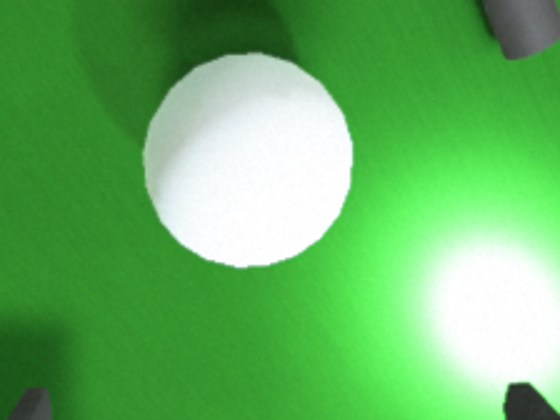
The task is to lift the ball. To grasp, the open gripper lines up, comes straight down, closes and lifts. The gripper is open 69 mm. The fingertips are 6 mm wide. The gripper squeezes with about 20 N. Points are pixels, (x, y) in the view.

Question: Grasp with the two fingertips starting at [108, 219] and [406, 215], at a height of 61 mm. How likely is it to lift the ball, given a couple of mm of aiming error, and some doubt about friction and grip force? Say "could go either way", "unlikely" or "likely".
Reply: unlikely
